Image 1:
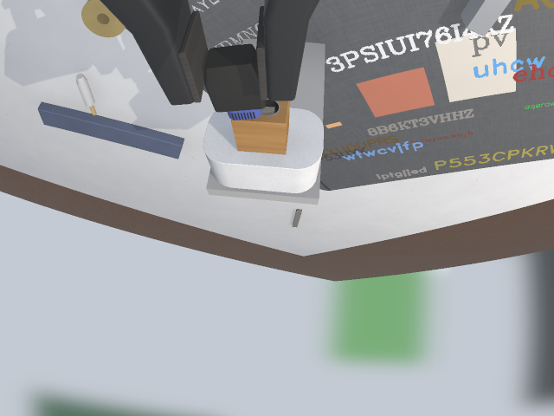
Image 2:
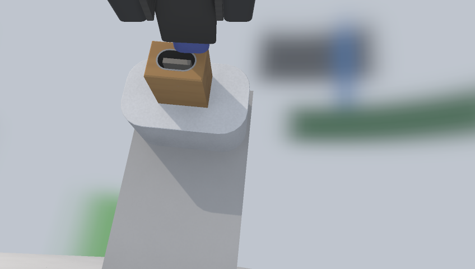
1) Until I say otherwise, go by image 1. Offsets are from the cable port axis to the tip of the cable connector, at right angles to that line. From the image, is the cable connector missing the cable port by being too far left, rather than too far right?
Yes

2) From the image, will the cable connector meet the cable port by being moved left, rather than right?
No

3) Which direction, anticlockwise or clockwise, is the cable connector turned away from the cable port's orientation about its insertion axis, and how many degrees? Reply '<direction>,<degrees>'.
anticlockwise,6

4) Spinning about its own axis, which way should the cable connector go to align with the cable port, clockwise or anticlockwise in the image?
It should go clockwise.

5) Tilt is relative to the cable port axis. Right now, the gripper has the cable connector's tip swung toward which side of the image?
Right

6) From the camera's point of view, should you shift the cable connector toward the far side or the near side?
The far side

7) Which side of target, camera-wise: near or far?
Near.
